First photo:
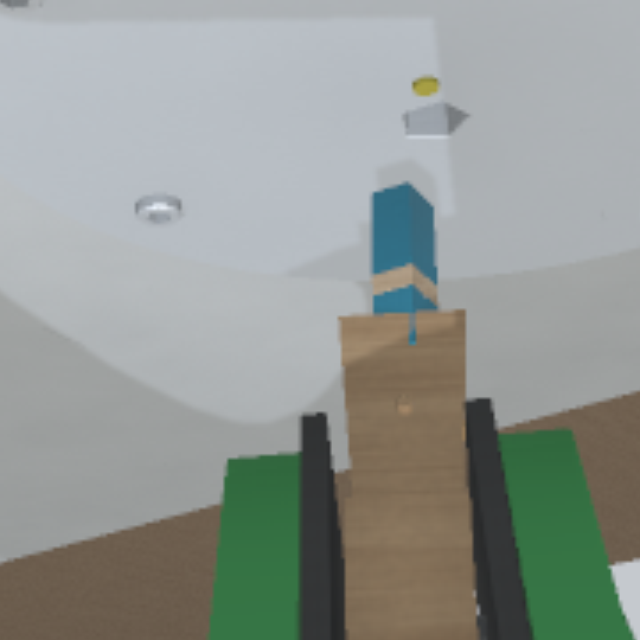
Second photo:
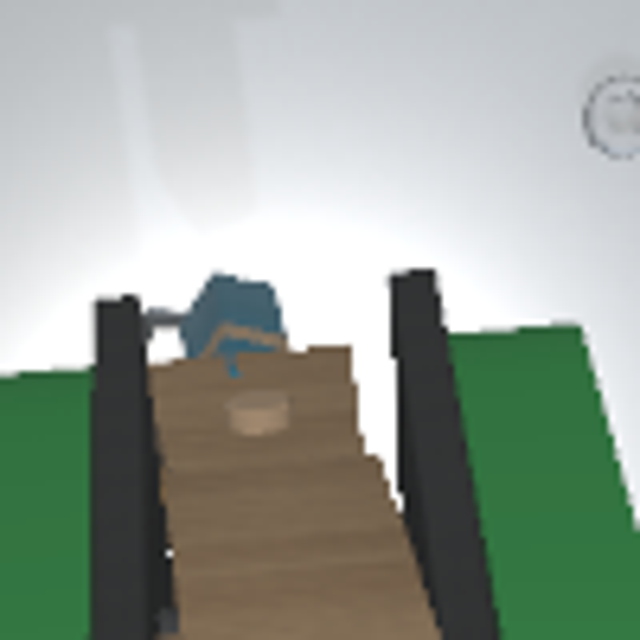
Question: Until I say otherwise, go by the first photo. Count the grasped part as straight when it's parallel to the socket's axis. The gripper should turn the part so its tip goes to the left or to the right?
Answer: So the tip goes to the left.
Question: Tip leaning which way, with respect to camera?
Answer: Away from the camera.
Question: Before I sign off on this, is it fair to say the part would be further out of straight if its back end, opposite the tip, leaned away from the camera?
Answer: No
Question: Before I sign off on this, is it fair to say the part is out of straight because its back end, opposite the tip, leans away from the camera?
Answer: No
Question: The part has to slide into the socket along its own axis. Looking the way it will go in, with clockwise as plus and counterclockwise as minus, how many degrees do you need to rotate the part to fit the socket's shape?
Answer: -6°
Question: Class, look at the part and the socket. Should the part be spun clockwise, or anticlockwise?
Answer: anticlockwise
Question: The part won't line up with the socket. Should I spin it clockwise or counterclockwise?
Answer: Spin it 6° counterclockwise.
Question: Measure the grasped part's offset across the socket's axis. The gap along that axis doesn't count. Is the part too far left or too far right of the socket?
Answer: left
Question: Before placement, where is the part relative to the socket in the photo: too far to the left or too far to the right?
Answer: It's too far to the left.
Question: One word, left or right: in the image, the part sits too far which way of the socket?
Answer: left
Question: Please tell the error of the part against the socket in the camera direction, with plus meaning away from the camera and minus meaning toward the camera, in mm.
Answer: +1.1 mm
